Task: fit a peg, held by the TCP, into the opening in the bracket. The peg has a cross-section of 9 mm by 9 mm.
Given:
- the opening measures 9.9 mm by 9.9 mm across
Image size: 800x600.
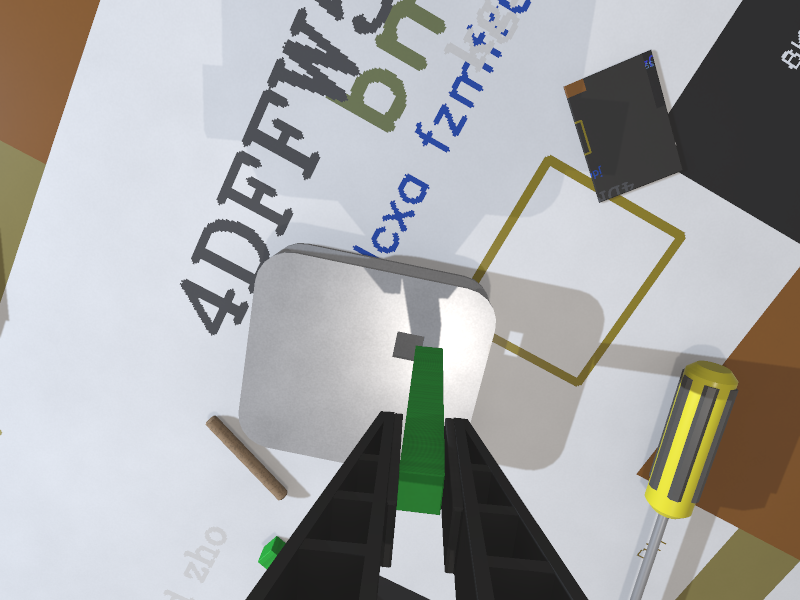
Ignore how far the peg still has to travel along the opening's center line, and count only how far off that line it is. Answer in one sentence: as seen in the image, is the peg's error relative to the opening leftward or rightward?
Its error is rightward.

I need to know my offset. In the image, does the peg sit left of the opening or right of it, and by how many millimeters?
Right of it, 6.8 mm

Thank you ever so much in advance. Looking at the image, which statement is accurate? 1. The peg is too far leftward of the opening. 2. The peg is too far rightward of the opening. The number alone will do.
2

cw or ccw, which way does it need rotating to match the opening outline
cw

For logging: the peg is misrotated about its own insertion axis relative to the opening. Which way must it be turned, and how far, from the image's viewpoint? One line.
clockwise 7 degrees

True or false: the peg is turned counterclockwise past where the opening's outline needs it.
True

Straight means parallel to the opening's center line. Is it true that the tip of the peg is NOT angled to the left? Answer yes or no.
yes
